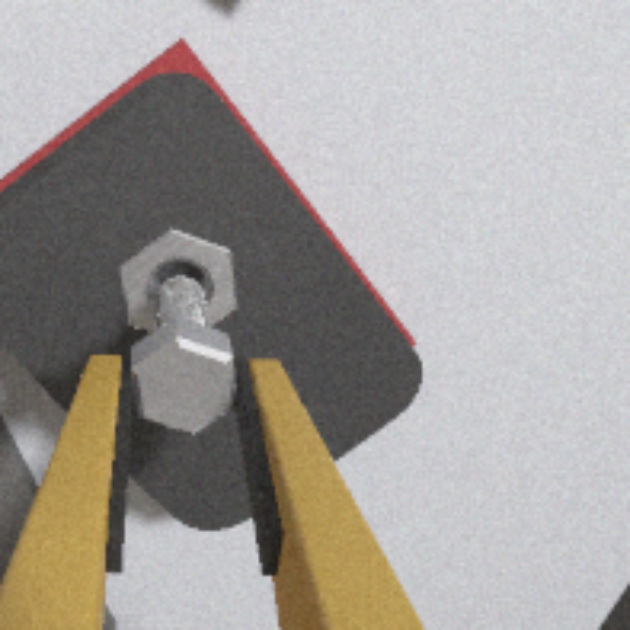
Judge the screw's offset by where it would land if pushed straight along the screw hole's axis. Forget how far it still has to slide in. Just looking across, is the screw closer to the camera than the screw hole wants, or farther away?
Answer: farther away

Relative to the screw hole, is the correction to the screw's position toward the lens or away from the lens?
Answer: Toward the lens

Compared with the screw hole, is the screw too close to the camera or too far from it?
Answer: Too far

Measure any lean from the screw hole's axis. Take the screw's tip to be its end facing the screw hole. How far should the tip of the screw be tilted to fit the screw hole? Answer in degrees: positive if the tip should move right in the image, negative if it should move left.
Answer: -3°
